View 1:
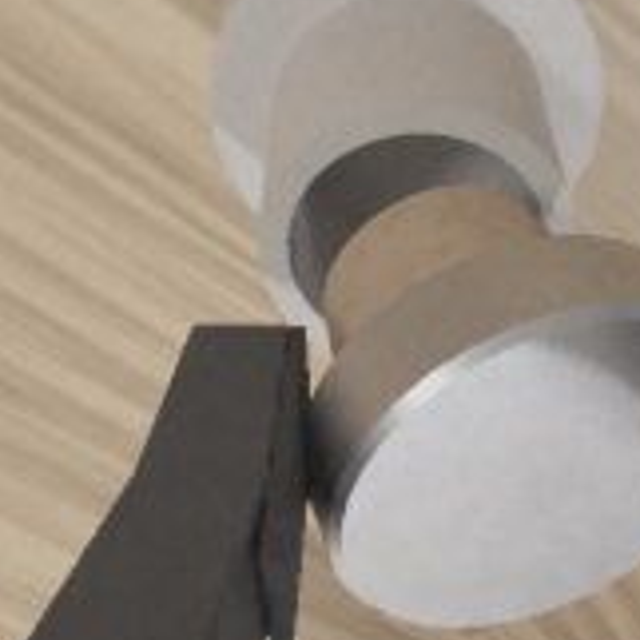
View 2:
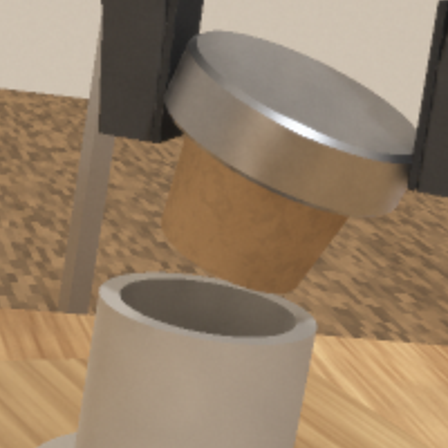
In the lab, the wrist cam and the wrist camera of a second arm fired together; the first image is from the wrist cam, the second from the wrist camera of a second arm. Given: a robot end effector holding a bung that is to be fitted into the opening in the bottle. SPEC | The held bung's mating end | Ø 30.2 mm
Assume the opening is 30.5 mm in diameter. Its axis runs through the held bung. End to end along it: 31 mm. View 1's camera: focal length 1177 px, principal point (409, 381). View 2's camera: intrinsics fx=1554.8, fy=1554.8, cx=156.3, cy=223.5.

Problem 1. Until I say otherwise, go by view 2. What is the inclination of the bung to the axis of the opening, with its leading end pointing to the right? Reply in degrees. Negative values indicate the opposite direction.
-15
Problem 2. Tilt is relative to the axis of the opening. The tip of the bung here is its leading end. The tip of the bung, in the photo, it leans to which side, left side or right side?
left
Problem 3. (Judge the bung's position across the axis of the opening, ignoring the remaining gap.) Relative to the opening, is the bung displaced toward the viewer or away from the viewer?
Away from the viewer
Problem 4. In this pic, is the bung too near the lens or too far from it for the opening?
Too far
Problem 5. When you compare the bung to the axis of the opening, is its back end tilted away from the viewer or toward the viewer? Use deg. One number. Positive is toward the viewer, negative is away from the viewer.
8
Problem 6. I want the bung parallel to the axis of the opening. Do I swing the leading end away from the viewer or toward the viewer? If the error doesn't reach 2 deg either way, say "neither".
toward
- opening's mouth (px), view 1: (417, 249)
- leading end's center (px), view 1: (435, 284)
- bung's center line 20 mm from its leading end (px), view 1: (504, 407)
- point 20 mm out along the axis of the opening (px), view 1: (425, 357)
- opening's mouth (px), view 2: (208, 306)
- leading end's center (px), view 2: (230, 250)
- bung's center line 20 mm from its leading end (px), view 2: (280, 149)
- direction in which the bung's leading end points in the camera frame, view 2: [-0.40, 0.84, 0.37]
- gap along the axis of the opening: 9.9 mm
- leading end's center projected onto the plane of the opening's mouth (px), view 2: (220, 306)
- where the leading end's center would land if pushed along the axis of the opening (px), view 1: (430, 235)
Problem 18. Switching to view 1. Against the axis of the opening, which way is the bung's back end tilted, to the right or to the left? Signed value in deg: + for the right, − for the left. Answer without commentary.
17
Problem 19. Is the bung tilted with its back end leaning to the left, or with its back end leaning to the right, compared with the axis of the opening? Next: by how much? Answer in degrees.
17 deg right
